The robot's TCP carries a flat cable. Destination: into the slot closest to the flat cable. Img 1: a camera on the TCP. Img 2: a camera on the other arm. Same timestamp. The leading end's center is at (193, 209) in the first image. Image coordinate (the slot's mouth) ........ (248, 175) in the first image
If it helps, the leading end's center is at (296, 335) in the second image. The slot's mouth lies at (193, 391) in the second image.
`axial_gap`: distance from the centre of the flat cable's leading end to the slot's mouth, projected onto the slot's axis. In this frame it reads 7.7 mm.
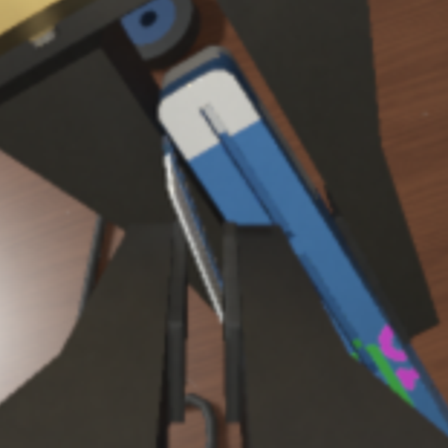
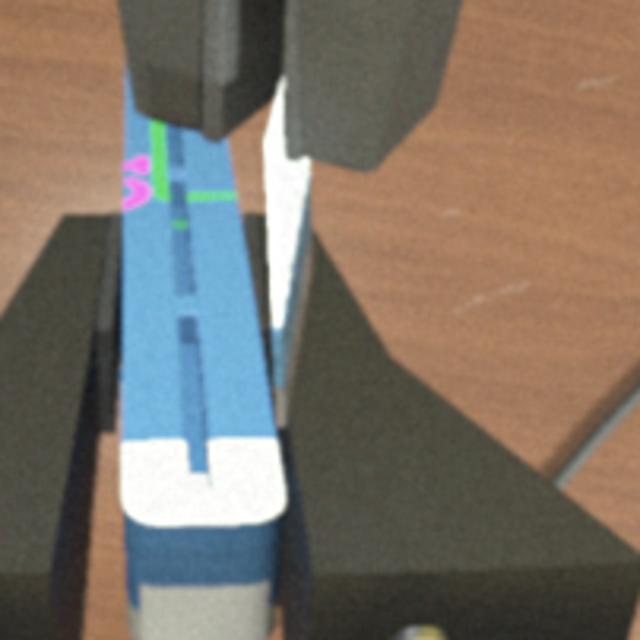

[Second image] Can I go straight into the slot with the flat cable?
No. Tilt the flat cable's rear end 4 deg to the right, pivoting on its leading end. Turn it 12 deg anticlockwise, as seen from its rear end. Move the flat cable 9.6 mm to the left and 1.3 mm further from the camera. Then guide it straight in.

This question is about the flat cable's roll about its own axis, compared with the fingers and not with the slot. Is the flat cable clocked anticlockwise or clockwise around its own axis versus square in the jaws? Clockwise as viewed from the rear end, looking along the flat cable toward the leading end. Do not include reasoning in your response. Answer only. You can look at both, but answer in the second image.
Anticlockwise

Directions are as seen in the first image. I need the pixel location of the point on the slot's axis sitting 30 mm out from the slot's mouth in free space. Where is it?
(256, 251)

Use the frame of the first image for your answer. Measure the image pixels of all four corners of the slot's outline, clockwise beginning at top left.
(199, 110), (209, 104), (294, 237), (284, 243)

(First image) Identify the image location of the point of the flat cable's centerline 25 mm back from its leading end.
(204, 272)

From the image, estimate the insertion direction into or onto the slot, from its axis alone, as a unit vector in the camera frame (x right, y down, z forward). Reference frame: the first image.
[-0.03, -0.46, 0.89]

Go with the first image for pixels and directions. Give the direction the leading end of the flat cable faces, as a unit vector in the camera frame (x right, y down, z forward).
[-0.10, -0.43, 0.90]

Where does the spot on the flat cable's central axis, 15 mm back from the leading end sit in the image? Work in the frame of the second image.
(291, 191)

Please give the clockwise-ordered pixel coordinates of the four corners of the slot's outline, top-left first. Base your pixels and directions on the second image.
(178, 312), (196, 312), (212, 486), (189, 486)

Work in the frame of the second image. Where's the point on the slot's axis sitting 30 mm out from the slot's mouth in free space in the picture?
(195, 104)

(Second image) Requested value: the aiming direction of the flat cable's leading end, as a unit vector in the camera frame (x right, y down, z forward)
[0.07, 0.86, 0.51]

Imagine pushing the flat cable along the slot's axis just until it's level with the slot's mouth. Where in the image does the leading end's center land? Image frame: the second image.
(292, 402)

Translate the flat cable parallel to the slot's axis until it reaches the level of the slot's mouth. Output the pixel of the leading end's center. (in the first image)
(193, 192)
